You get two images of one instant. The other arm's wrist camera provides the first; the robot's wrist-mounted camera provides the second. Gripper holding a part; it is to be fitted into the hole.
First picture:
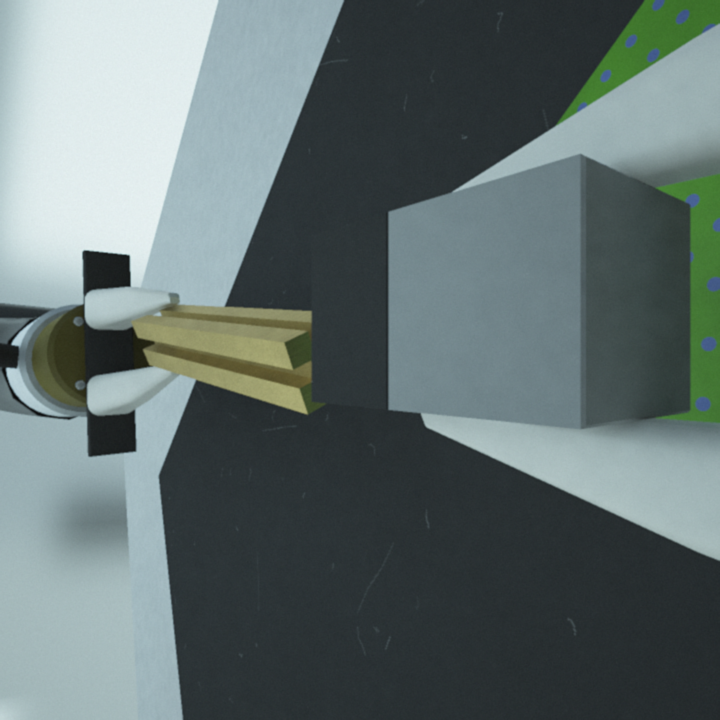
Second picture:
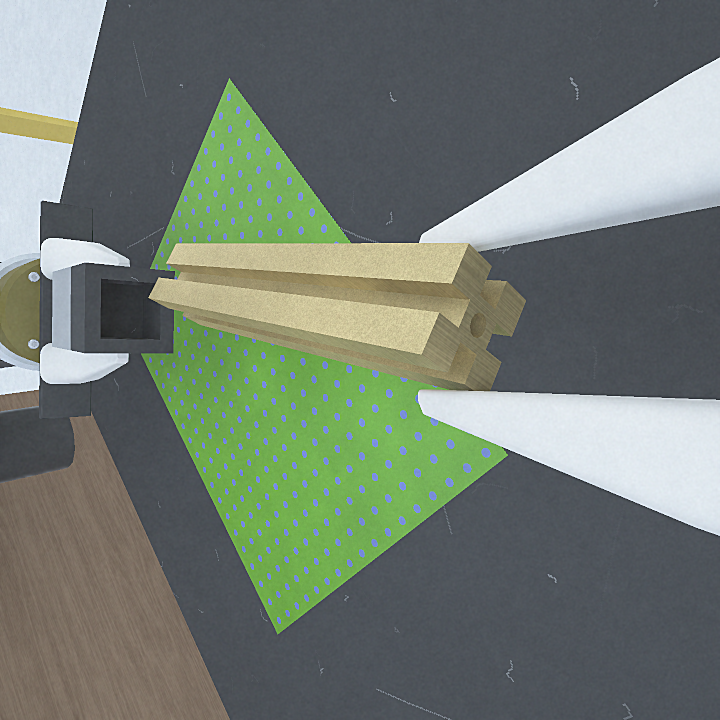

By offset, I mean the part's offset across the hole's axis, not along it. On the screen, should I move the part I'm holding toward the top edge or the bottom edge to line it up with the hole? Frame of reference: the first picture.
top
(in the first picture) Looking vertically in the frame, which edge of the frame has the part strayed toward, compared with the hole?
The bottom edge
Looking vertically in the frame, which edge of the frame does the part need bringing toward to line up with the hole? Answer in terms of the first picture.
The top edge
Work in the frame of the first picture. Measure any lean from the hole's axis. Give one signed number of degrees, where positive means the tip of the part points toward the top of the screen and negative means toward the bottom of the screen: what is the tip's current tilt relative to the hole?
-6
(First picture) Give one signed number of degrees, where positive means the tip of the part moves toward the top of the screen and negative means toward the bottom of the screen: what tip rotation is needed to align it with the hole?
6
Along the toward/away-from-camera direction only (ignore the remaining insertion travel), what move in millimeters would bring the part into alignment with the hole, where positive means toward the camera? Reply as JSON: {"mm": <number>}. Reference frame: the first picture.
{"mm": 9}
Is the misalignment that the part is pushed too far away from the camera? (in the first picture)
Yes
